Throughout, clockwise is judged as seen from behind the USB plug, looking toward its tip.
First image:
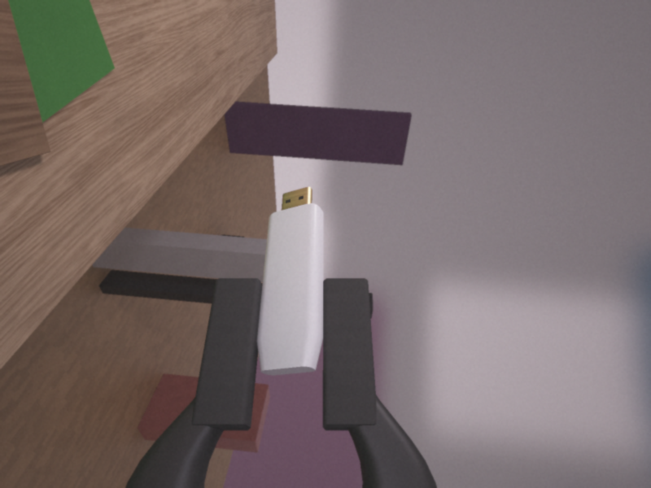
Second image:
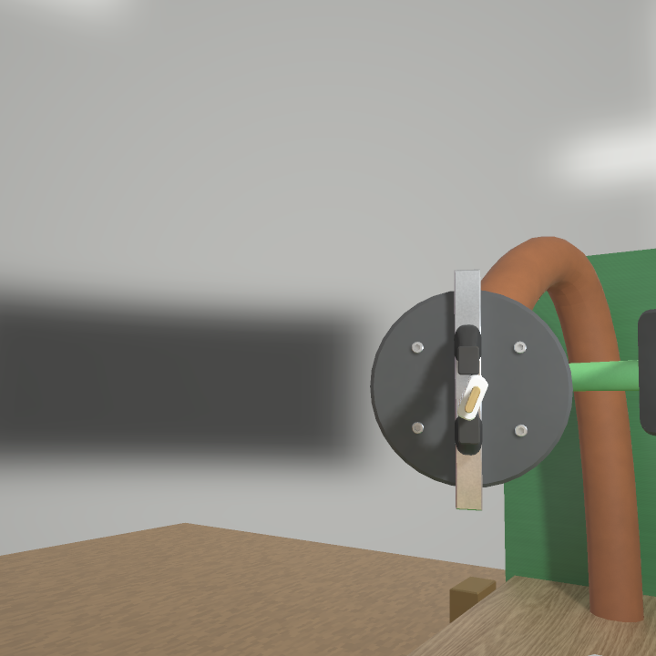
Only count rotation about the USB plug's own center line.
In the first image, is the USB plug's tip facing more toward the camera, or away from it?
away

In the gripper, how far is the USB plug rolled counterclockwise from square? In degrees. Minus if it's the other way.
22

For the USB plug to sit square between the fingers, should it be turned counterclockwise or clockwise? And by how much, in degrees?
clockwise, 22°
